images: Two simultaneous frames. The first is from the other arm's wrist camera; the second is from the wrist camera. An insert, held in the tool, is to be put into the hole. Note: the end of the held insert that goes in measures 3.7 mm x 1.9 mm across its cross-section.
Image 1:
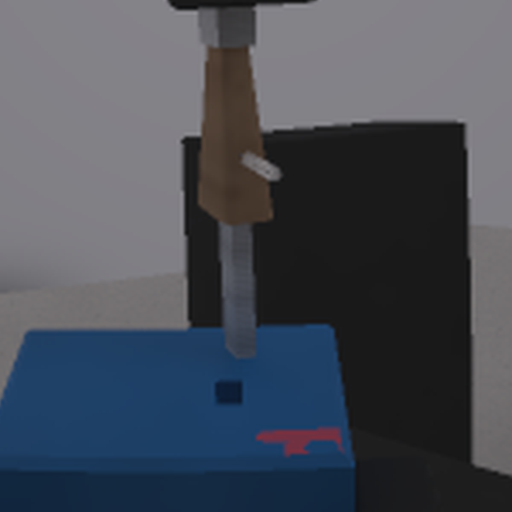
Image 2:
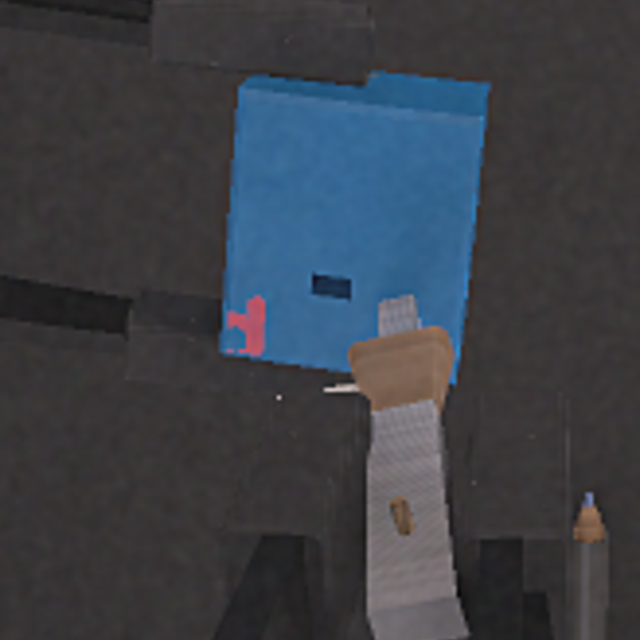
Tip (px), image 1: (240, 351)
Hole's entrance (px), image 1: (228, 392)
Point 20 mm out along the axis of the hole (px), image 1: (218, 181)
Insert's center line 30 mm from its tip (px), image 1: (226, 32)
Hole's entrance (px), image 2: (331, 287)
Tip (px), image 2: (398, 306)
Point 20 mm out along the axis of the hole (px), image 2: (299, 358)
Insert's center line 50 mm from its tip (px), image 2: (412, 546)
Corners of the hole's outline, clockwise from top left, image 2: (312, 273), (352, 279), (350, 300), (310, 294)
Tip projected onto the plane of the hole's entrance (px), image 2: (398, 305)
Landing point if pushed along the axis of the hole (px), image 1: (240, 354)
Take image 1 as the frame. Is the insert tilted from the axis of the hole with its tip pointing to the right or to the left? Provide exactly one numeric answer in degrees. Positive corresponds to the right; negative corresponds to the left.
0
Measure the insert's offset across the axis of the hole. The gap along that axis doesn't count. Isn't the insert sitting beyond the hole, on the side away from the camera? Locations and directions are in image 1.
Yes
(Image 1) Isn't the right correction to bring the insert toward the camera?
Yes
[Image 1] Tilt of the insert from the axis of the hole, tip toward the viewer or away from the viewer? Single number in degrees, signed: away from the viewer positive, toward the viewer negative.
-7
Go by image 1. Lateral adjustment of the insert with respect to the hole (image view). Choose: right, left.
Left
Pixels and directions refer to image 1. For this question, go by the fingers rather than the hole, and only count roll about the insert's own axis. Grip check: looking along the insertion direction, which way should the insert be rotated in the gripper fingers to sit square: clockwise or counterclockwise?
Clockwise
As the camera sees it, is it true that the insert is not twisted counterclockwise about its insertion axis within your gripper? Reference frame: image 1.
No
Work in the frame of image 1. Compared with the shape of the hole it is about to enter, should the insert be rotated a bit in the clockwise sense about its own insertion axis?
Yes
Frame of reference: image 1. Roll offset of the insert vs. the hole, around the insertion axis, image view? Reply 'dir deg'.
ccw 19
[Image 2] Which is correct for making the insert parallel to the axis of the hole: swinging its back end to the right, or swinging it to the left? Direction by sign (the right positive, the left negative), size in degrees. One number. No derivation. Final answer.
-6
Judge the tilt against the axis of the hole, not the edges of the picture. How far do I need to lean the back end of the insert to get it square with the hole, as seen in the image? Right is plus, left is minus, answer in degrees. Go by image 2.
-6°
